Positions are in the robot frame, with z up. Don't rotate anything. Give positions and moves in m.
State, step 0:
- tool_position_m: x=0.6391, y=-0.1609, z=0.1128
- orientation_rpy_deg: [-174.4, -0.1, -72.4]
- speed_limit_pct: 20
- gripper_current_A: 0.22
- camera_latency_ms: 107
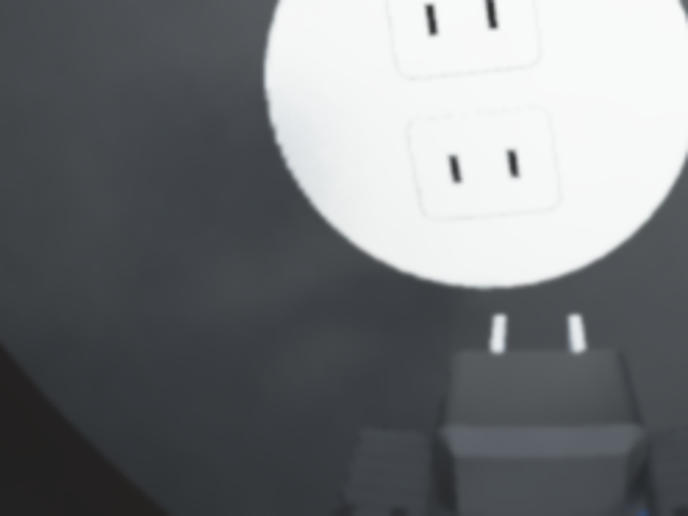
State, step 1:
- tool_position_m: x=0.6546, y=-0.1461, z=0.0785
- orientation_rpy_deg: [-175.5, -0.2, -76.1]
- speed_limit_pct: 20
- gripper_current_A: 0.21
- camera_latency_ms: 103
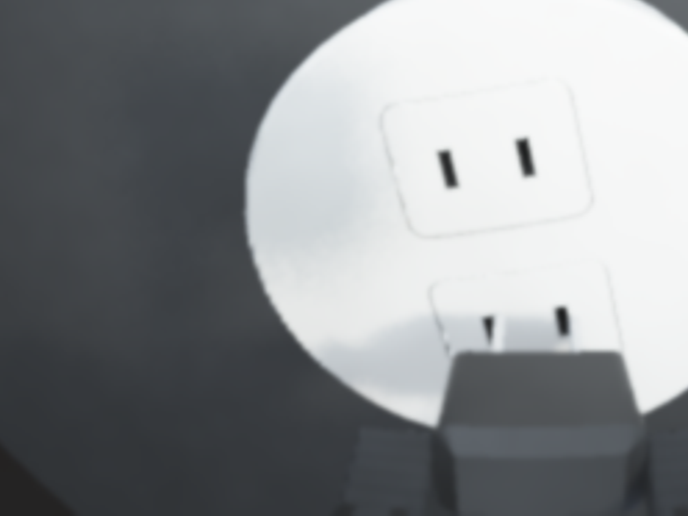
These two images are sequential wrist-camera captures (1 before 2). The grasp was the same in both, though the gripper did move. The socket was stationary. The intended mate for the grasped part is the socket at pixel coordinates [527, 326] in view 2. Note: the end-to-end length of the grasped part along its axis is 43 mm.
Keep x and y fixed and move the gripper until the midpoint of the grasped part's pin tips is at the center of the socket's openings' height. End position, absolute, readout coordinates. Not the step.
x=0.6546, y=-0.1461, z=0.0763

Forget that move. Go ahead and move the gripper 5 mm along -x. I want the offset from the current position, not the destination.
x=-0.0050, y=0.0000, z=0.0000

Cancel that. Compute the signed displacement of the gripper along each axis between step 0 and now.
x=0.0155, y=0.0148, z=-0.0343
